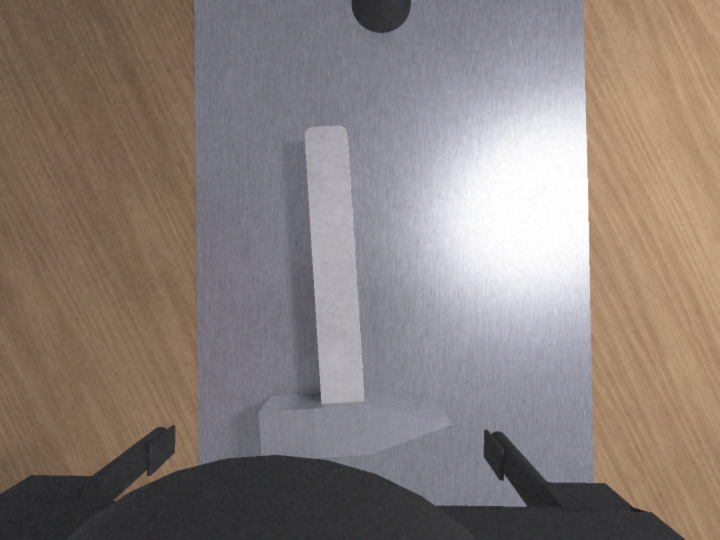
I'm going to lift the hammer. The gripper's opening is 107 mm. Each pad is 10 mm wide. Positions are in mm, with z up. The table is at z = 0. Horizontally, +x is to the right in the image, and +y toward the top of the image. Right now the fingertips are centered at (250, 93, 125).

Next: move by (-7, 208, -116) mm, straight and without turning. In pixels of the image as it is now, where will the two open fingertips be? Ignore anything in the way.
(255, 51) and (414, 53)

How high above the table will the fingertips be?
9 mm

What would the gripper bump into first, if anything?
Nothing

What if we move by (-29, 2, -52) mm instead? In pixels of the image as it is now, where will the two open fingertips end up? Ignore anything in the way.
(171, 387) and (389, 390)

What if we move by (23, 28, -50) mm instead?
(274, 333) and (495, 336)

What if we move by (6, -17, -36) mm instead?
(230, 441) and (470, 444)

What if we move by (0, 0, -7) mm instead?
(186, 429) and (476, 433)
